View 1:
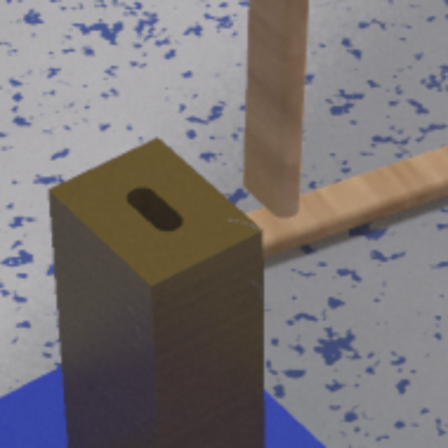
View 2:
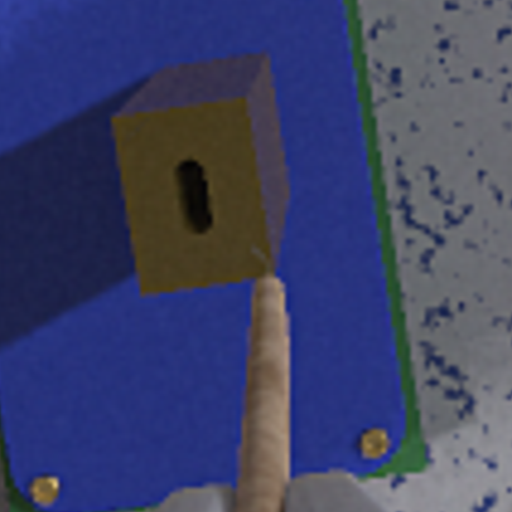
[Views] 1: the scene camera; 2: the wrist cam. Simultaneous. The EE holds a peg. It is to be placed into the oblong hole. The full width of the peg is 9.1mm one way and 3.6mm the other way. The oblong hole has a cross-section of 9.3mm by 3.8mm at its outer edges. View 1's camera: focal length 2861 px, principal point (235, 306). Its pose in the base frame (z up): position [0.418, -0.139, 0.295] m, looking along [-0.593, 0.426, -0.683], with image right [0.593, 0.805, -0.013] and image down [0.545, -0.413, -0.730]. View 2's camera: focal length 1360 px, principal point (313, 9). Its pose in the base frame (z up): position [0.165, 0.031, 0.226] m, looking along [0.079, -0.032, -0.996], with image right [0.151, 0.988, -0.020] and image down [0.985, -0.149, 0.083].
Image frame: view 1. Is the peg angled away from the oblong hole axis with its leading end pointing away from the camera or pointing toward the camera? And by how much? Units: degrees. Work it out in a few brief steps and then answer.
If it were straight, the peg would be seen about 49° from end-on
It's seen about 51° from end-on
Its tail end leans 51 - 49 = 2° away from the camera, so its leading end points toward the camera
Answer: toward, 2°

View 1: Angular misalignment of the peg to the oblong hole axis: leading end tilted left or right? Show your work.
Leading end at (270, 198)
20 mm back along its center line: (276, 64)
If it were straight, that would be at (270, 67)
The difference has a component of 6.1 px right
At about 8.72 px/mm, that's 6.1 / 8.72 = 0.7 mm
Its tail end leans asin(0.7 / 20) = 2° that way, so its leading end points left
Answer: left

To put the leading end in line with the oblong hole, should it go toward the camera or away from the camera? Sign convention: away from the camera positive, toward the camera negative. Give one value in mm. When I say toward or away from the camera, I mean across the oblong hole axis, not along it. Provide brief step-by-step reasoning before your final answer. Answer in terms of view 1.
View 1: leading end at (270, 198), oblong hole at (154, 209)
View 2: leading end at (270, 313), oblong hole at (193, 197)
Let g be the gap along the axis, d the offset away from view 1's camera, and s the offset to the right in view 1
s ≈ 14.1 mm
In view 1 it looks 0.7 mm out along the axis: 0.75 g + 0.66 d - 0.02 s = 0.7
In view 2 it looks 7.9 mm out along the axis: 0.24 g - 0.97 d = 7.9
Solving: g = 7.0 mm, d = -6.4 mm
Answer: 6.4
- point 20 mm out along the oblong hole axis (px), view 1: (149, 81)
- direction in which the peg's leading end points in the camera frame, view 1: [-0.02, 0.75, 0.66]
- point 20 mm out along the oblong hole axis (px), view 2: (172, 238)
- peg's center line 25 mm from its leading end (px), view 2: (268, 388)
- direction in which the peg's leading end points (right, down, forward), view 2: [-0.02, -0.08, 1.00]
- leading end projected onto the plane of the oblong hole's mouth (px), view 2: (273, 295)
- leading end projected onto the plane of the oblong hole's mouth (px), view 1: (271, 241)

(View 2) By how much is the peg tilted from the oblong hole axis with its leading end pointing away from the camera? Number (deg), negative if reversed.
1
